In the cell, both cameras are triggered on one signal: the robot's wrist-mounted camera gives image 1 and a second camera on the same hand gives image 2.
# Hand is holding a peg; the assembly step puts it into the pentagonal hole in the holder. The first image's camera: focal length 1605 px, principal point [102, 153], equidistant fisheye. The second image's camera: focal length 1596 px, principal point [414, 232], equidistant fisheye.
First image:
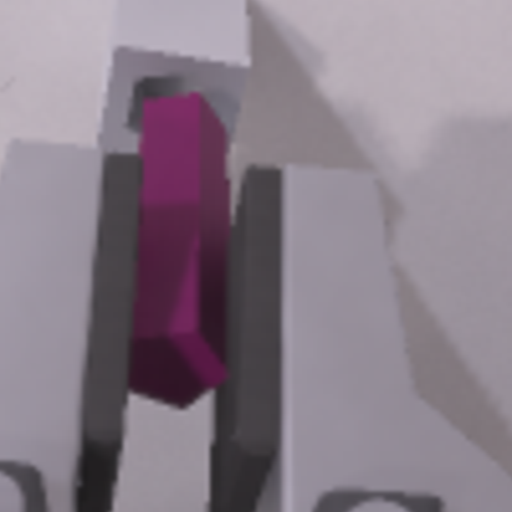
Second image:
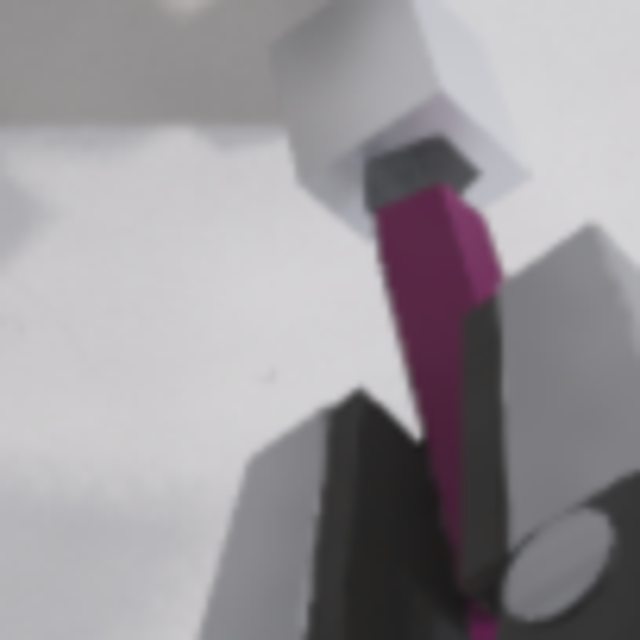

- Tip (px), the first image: [180, 128]
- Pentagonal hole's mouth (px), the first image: [171, 110]
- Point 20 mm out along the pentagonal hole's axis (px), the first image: [167, 274]
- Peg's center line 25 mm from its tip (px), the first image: [172, 360]
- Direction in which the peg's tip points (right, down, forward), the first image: [0.06, -0.59, 0.81]
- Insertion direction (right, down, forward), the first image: [0.05, -0.56, 0.83]
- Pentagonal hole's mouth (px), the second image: [418, 181]
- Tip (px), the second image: [424, 228]
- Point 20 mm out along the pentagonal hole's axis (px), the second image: [500, 456]
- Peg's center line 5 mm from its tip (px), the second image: [442, 290]
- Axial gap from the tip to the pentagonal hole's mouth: 3.0 mm
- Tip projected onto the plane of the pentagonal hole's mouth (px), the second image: [413, 191]
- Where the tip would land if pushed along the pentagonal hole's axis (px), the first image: [180, 106]

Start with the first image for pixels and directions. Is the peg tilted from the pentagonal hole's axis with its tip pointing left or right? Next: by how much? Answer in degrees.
Right, 1°

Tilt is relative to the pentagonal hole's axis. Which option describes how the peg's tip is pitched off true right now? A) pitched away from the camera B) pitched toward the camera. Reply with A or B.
B

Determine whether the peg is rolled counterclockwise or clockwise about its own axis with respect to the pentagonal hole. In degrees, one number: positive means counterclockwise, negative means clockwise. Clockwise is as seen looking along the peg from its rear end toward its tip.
+4

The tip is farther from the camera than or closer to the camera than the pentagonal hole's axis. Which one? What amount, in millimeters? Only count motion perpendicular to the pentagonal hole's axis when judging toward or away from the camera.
Closer, 0.4 mm

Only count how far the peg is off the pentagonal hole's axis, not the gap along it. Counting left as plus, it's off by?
-0.7 mm

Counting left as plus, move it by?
0.7 mm
